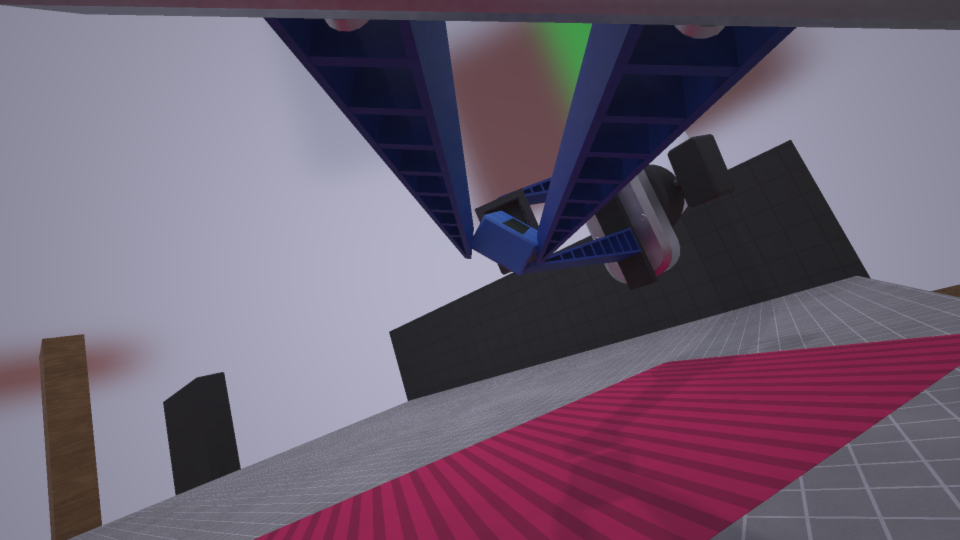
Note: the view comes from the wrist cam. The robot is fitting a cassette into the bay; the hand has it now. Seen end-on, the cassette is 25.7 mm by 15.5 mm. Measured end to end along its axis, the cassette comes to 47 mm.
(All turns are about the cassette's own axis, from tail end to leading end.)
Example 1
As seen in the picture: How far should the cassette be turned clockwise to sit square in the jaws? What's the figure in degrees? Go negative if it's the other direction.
-25

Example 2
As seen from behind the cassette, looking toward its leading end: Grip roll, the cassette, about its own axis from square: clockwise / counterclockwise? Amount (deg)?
clockwise, 25°

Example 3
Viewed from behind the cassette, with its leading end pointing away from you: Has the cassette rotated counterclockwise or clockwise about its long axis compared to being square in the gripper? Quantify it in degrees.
clockwise, 25°

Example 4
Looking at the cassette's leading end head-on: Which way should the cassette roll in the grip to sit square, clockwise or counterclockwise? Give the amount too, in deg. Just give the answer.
clockwise, 25°
